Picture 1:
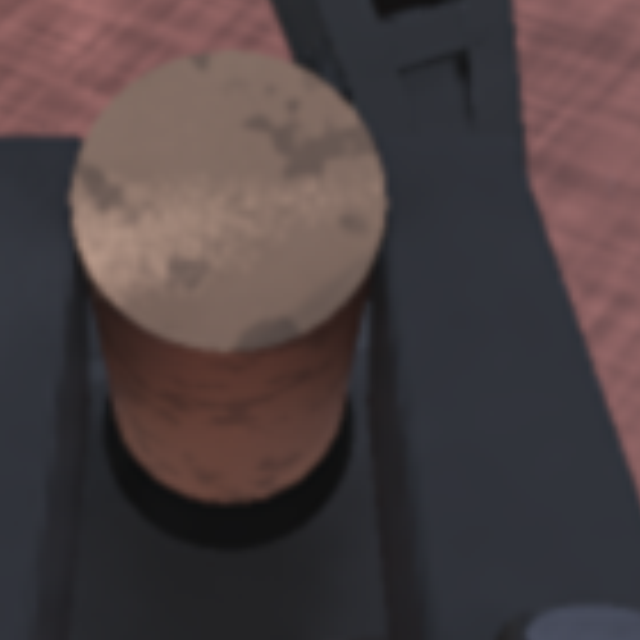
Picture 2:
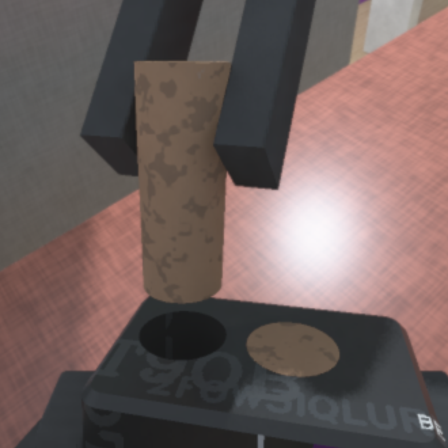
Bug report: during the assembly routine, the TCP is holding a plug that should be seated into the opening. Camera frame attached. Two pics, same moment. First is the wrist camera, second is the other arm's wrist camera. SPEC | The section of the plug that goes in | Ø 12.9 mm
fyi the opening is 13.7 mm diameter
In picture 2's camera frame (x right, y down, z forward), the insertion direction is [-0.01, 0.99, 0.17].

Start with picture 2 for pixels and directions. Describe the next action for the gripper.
It's lined up and straight, so guide it straight in.
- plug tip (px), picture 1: [228, 388]
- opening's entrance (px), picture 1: [228, 426]
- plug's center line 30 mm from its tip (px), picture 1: [228, 223]
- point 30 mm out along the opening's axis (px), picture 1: [228, 275]
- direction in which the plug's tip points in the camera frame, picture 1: [0.00, 0.31, 0.95]
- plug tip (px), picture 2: [182, 283]
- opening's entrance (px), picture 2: [182, 333]
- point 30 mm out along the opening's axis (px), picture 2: [182, 145]
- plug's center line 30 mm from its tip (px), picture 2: [182, 88]
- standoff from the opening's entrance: 8.4 mm
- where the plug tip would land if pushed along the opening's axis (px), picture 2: [182, 333]
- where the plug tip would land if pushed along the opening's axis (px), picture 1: [228, 426]
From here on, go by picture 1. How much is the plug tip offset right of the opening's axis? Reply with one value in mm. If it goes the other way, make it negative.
0.0
